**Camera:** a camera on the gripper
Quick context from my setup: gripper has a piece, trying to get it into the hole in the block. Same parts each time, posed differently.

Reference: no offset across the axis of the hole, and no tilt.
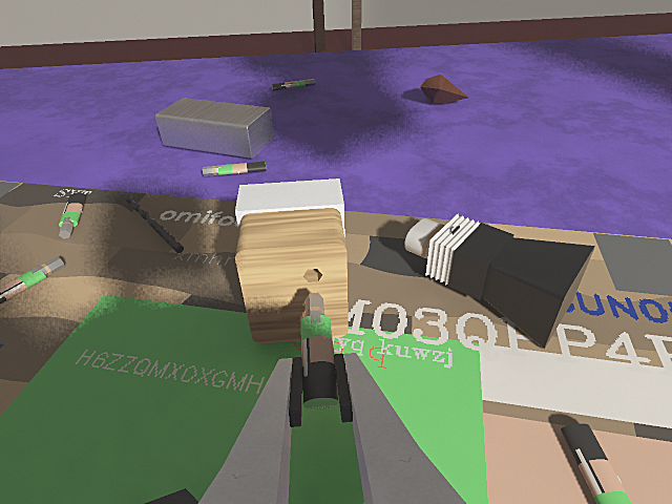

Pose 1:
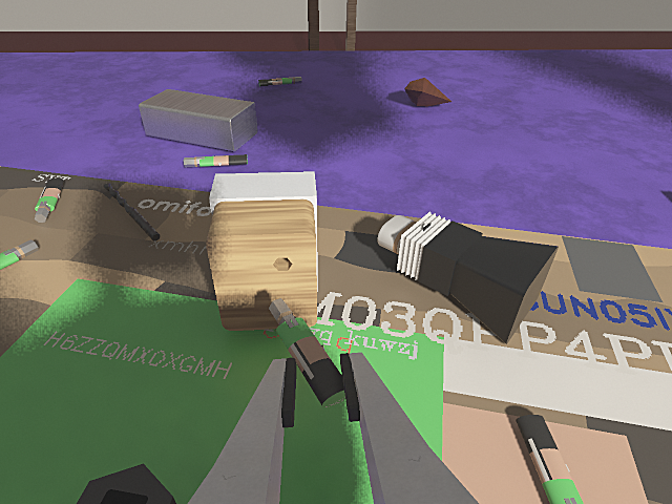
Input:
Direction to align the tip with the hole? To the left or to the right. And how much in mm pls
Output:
right, 1.5 mm
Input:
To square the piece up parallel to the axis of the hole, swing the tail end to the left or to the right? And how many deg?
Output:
left, 25°
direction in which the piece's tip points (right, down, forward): [-0.49, -0.55, 0.67]

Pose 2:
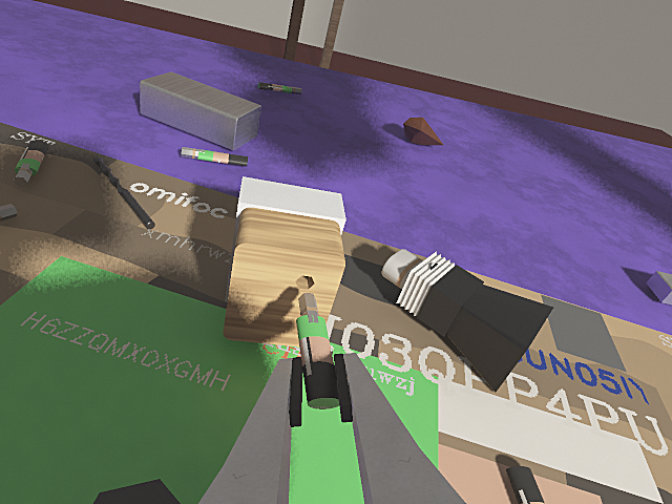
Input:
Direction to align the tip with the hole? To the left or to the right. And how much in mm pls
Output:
left, 0.4 mm
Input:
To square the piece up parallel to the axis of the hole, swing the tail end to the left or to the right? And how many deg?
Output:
left, 5°
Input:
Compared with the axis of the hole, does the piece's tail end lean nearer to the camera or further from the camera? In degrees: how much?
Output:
further, 1°
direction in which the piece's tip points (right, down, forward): [-0.17, -0.62, 0.77]

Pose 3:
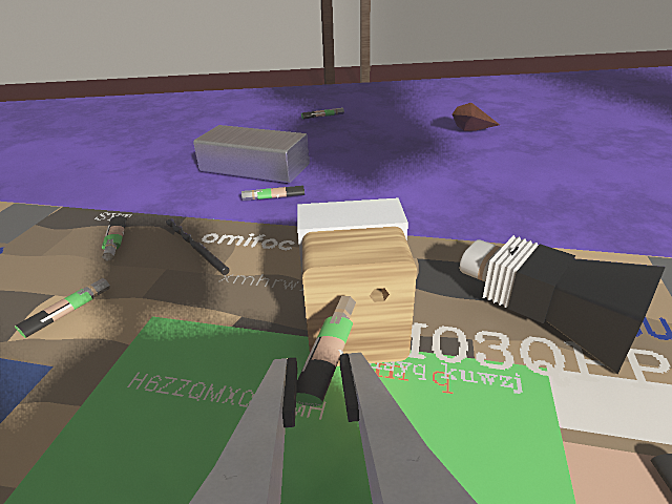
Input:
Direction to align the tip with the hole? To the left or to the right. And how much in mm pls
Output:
right, 10.2 mm
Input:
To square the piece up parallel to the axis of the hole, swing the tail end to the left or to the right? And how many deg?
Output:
right, 21°
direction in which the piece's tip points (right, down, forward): [0.30, -0.57, 0.77]

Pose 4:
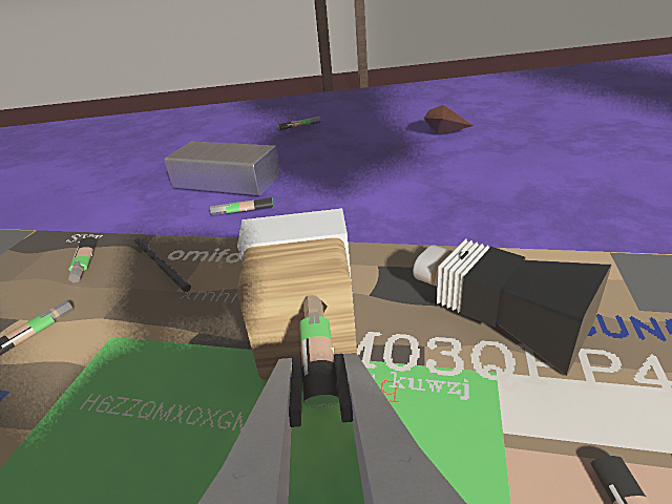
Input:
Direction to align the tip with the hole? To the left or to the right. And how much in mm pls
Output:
right, 1.4 mm
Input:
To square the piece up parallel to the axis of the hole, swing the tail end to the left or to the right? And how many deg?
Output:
left, 1°
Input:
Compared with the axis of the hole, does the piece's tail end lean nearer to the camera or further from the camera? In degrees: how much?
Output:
further, 2°
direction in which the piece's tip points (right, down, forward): [-0.10, -0.57, 0.82]

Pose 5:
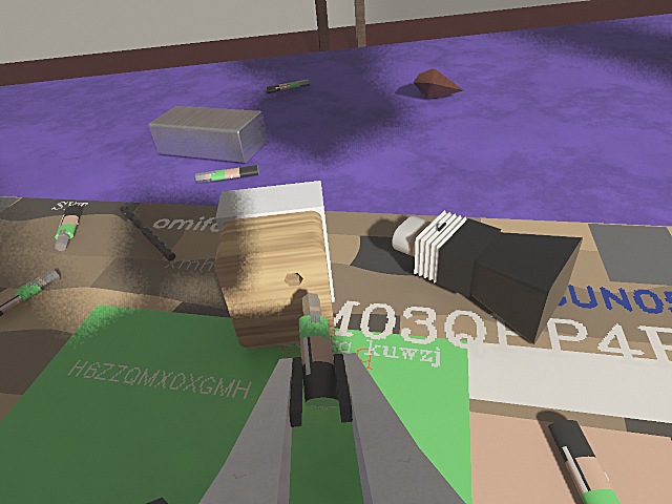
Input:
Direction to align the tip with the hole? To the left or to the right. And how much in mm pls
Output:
left, 5.3 mm
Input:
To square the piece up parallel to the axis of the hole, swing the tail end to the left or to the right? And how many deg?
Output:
left, 2°
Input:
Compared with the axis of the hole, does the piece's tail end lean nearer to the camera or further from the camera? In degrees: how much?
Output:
0°
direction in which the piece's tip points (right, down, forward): [-0.12, -0.61, 0.78]

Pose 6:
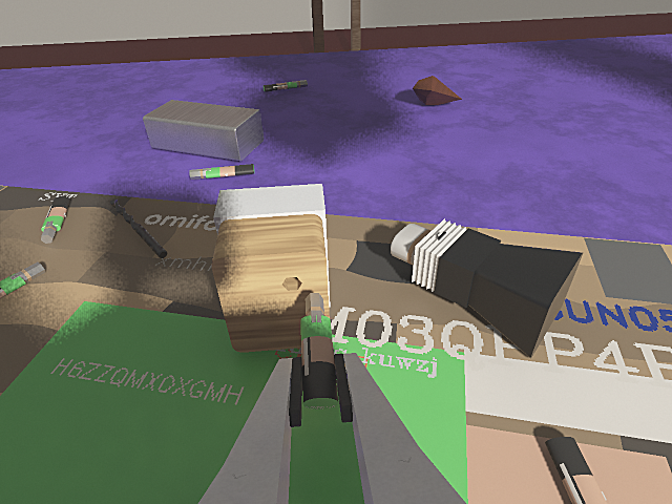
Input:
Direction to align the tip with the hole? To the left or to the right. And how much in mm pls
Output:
left, 6.8 mm
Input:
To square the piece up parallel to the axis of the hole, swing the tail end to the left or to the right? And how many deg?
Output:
0°
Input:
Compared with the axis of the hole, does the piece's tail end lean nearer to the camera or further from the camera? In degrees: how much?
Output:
0°
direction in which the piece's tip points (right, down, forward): [-0.08, -0.62, 0.78]

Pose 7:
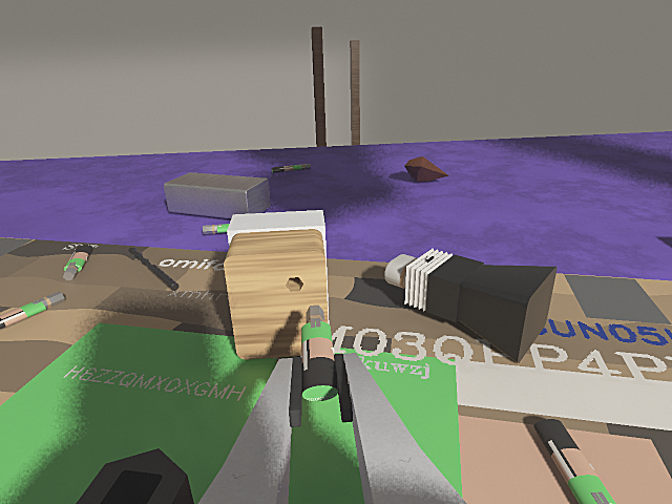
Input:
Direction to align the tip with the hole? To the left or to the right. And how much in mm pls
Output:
left, 6.5 mm
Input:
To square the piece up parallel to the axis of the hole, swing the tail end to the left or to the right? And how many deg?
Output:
0°
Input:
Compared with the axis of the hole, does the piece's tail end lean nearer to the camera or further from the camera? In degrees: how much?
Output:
0°
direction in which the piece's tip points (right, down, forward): [-0.08, -0.42, 0.91]
